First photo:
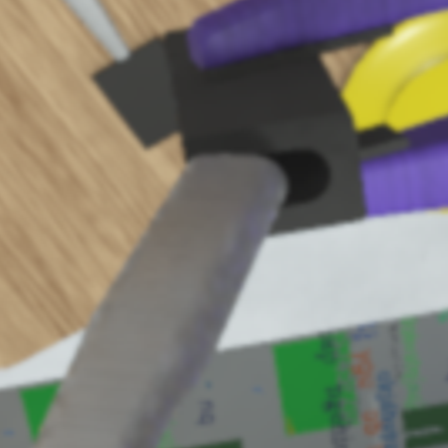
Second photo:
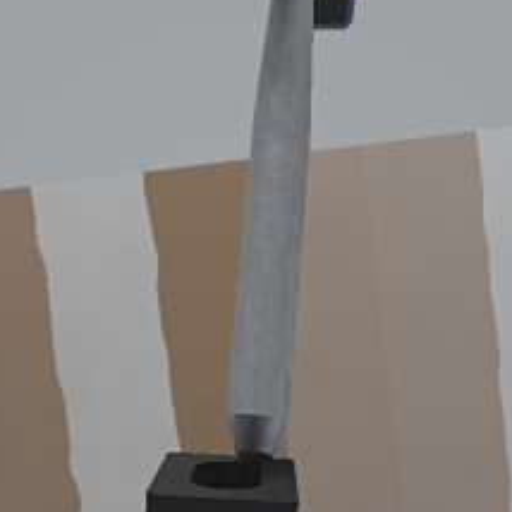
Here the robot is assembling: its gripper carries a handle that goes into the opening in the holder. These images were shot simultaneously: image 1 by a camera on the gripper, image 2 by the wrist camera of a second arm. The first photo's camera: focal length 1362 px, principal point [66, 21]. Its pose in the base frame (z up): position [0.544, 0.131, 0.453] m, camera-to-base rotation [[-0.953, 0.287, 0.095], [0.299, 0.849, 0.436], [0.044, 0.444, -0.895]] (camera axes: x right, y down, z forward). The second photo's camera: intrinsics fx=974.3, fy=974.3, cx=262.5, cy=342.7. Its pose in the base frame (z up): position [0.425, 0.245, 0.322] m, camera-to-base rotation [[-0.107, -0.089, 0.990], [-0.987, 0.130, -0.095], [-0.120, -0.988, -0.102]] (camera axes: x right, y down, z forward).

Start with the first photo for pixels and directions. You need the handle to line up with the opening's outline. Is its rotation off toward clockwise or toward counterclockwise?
It's off toward clockwise.
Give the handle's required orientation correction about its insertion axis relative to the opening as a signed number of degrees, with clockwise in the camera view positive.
-6°
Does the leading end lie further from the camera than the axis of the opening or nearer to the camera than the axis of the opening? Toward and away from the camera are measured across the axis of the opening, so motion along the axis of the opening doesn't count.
nearer
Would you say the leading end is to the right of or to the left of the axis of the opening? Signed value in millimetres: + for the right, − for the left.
-4
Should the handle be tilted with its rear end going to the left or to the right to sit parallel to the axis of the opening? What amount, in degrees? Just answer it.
18 deg right
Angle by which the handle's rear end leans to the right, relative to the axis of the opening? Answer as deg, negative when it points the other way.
-18
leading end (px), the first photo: [240, 169]
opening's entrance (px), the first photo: [275, 180]
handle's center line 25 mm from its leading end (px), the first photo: [195, 253]
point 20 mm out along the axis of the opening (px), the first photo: [298, 244]
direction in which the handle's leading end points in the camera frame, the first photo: [0.33, -0.30, 0.89]
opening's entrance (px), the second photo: [227, 474]
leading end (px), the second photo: [254, 456]
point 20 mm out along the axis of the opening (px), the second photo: [236, 309]
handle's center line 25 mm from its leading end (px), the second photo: [270, 266]
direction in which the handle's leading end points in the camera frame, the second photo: [-0.08, 0.97, -0.24]
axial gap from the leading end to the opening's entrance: 2 mm
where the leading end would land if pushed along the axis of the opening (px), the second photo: [254, 468]
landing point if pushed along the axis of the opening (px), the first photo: [239, 165]
